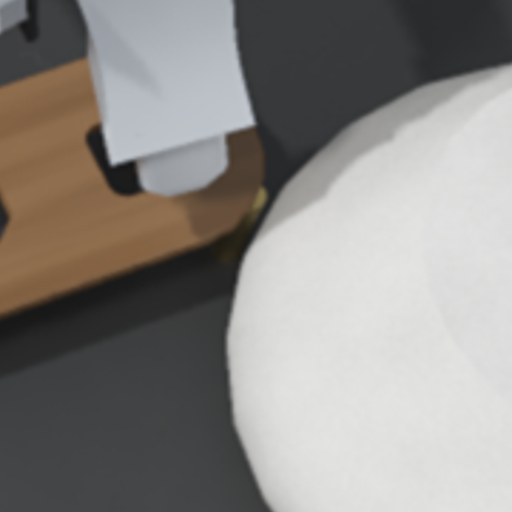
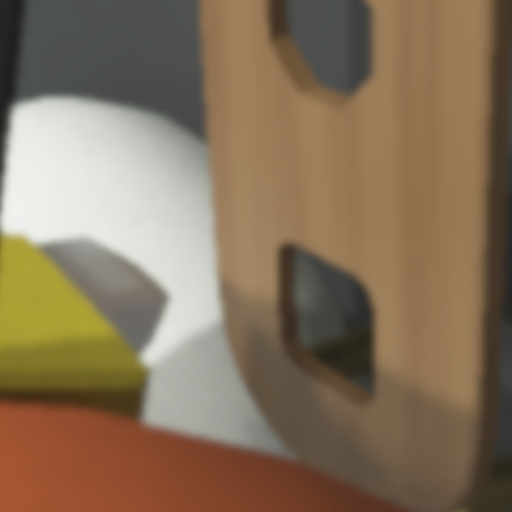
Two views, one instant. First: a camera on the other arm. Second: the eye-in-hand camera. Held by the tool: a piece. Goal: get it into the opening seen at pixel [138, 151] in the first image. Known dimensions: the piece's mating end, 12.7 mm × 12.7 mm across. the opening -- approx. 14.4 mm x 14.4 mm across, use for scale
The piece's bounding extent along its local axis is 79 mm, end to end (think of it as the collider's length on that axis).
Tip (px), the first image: (182, 172)
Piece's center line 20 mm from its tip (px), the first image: (168, 83)
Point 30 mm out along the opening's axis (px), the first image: (176, 24)
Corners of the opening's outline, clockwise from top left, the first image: (78, 130), (159, 101), (198, 173), (116, 202)
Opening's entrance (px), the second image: (324, 323)
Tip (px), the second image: (139, 302)
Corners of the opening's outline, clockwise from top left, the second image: (275, 233), (375, 285), (375, 417), (280, 356)
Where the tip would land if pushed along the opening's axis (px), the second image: (244, 267)
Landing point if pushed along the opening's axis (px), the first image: (166, 217)
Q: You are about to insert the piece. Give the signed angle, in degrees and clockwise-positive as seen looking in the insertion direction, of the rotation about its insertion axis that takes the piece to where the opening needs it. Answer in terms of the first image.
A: -15°
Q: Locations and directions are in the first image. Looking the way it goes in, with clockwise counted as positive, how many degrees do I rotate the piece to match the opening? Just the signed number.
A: -15
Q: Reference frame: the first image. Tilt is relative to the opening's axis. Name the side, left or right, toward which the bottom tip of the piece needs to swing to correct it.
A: left
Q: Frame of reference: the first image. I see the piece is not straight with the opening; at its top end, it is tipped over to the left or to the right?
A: It is tipped to the left.
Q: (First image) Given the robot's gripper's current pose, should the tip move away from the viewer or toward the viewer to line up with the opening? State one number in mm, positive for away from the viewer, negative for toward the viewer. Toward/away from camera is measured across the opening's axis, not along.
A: 10.3
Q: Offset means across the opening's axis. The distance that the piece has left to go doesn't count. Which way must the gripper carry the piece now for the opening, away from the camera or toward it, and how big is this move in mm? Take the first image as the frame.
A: Away from the camera, 10.3 mm.
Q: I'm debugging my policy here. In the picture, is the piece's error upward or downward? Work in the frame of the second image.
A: Upward
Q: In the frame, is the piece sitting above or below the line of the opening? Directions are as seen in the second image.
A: Above
